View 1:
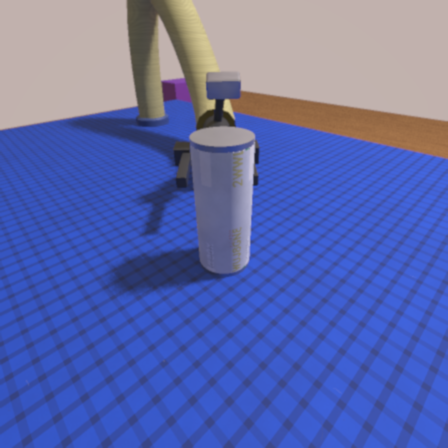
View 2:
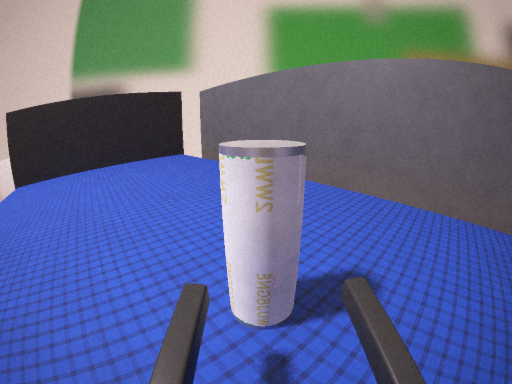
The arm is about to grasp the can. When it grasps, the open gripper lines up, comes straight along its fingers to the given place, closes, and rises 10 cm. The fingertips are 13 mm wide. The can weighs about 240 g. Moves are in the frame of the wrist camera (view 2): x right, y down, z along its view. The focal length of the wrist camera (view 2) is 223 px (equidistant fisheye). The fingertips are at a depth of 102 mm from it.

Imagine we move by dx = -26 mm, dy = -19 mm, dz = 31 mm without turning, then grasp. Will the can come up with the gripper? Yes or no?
No

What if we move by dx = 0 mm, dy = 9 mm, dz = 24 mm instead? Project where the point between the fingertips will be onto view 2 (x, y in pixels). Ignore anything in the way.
(273, 290)

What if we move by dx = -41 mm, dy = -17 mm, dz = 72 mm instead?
(217, 233)

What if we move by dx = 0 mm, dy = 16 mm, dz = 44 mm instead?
(270, 285)

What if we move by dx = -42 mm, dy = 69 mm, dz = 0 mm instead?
(205, 381)

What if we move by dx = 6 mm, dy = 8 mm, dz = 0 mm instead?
(289, 305)

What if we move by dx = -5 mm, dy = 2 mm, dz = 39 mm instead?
(264, 270)
